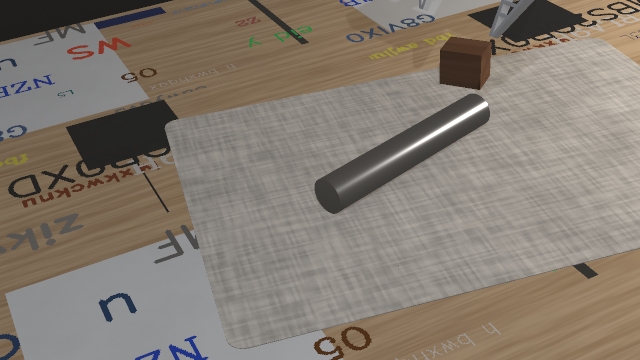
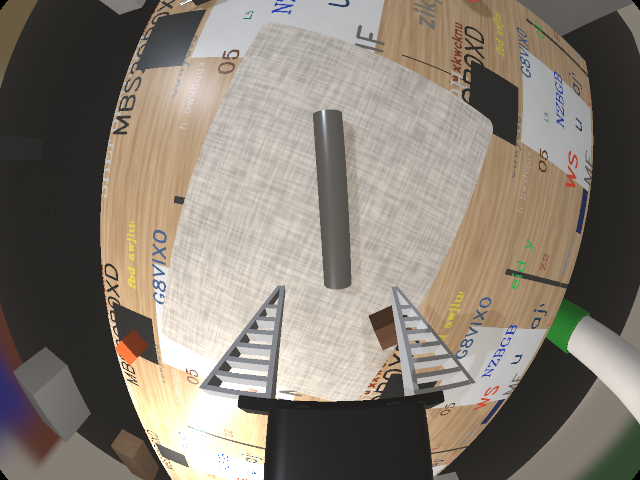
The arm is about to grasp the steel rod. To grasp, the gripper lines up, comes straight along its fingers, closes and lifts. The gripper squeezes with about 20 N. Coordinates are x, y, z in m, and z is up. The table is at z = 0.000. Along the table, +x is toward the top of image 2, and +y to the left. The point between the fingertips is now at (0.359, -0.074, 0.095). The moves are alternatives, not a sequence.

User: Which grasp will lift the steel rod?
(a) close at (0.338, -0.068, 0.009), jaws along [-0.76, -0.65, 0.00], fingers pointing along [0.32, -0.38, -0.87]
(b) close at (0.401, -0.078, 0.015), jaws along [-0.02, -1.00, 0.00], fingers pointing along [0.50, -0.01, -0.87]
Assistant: (b)

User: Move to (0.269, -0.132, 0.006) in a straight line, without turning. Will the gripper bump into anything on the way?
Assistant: Yes

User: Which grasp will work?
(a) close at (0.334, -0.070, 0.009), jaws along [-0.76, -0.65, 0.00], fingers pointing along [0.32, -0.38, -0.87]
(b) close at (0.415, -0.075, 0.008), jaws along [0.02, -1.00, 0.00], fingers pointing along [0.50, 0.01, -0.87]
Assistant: (b)

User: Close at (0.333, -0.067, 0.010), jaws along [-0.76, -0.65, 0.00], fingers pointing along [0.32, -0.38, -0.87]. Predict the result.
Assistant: It slips out as the fingers close.

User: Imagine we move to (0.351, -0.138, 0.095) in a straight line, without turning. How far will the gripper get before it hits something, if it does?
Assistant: All the way

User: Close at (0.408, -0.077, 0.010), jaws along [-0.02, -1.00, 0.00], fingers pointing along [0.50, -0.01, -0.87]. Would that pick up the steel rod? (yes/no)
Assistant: yes

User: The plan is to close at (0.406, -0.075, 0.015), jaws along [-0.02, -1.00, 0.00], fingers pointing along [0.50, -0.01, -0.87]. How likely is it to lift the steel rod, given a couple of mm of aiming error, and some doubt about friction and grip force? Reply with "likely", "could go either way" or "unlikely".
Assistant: likely

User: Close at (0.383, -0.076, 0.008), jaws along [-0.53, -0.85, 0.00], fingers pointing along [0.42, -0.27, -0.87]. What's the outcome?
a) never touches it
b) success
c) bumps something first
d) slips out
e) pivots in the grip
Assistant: e

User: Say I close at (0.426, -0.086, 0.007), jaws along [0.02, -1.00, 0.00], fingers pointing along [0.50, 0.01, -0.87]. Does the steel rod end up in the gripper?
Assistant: Yes

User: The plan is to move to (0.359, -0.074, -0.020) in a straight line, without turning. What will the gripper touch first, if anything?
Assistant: The table

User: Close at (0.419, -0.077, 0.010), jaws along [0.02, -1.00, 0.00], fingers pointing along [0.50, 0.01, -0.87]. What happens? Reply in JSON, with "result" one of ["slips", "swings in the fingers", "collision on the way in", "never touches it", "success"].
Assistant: {"result": "success"}
